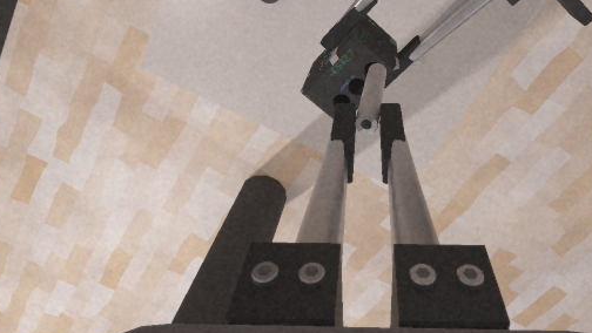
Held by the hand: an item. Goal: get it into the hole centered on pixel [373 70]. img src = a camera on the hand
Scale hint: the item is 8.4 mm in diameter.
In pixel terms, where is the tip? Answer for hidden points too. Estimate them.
x=377, y=71
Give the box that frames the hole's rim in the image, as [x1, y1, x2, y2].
[364, 62, 382, 79]
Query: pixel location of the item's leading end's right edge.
x=386, y=72
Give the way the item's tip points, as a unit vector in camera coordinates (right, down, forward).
[0.12, -0.46, 0.88]
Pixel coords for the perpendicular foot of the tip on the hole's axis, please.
x=372, y=81
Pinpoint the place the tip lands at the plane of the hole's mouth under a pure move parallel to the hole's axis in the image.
x=377, y=61
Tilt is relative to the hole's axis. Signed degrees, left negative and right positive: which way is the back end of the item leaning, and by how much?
-4°
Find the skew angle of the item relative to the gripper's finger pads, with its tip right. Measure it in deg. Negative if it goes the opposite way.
+6
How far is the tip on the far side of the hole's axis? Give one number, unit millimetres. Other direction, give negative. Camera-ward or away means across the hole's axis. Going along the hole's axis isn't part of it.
-5
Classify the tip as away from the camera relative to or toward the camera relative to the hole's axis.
Toward
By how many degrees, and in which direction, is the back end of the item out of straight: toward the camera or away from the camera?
3°, away from the camera
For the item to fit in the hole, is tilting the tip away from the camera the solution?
Yes
